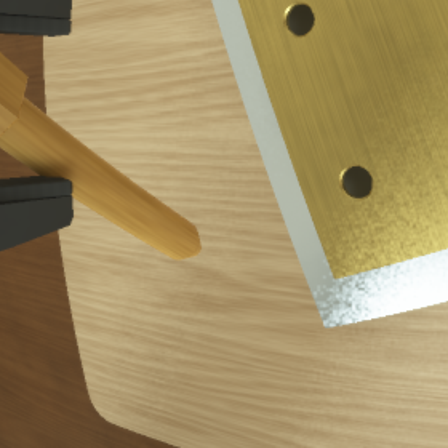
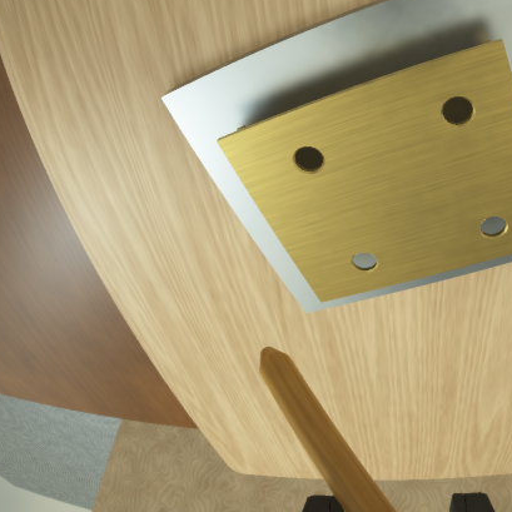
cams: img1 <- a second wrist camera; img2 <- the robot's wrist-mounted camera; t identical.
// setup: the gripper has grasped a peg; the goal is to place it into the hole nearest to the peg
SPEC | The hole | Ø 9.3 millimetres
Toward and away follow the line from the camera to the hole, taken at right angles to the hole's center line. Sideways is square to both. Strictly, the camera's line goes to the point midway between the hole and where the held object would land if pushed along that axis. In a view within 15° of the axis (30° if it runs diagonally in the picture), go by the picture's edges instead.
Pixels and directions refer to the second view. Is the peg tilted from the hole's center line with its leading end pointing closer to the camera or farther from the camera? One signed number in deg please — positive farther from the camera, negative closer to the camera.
11
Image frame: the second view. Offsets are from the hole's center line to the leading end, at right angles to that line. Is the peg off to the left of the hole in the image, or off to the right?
It's off to the right.
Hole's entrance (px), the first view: (356, 182)
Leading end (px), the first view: (194, 248)
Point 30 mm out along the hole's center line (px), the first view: (305, 204)
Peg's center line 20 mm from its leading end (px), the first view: (125, 203)
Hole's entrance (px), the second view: (308, 160)
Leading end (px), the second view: (266, 351)
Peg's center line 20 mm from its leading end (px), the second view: (312, 425)
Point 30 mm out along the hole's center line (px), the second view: (293, 219)
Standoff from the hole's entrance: 7.28 cm
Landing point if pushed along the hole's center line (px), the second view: (310, 161)
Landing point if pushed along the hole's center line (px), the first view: (358, 180)
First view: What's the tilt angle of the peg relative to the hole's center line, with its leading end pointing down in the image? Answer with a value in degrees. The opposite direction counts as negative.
31
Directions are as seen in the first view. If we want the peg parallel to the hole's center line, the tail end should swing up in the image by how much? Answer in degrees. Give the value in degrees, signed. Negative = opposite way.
-31
